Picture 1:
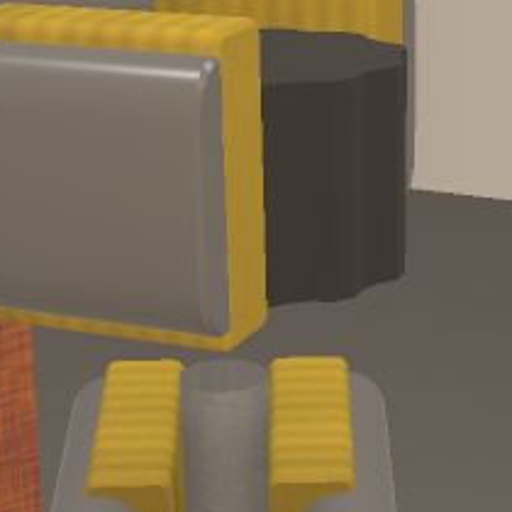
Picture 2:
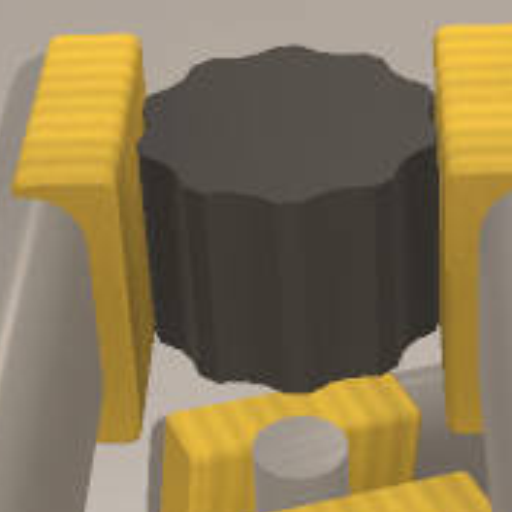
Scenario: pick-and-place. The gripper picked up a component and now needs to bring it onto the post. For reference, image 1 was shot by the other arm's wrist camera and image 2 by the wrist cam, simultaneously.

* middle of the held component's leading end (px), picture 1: (268, 262)
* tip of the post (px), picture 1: (223, 375)
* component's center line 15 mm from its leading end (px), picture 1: (264, 87)
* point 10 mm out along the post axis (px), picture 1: (219, 268)
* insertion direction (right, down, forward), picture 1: [0.01, 0.92, 0.40]
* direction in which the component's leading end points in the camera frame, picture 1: [0.01, 0.92, 0.40]
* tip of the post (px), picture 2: (300, 446)
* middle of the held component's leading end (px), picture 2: (297, 303)
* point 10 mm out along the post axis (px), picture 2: (294, 350)
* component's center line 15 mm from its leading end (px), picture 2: (289, 148)
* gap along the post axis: 11 mm
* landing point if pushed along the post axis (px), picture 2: (303, 409)
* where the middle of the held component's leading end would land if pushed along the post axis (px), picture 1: (271, 383)
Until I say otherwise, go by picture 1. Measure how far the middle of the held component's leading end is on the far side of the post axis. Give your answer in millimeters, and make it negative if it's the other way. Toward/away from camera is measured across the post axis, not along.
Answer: -2
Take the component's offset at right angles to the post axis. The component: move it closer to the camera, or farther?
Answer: Farther
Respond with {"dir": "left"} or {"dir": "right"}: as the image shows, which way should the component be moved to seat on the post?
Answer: {"dir": "left"}
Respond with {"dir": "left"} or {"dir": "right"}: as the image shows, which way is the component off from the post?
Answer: {"dir": "right"}
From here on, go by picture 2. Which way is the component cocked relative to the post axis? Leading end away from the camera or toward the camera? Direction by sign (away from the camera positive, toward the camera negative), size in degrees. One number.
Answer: 0
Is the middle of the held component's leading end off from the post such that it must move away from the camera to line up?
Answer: no
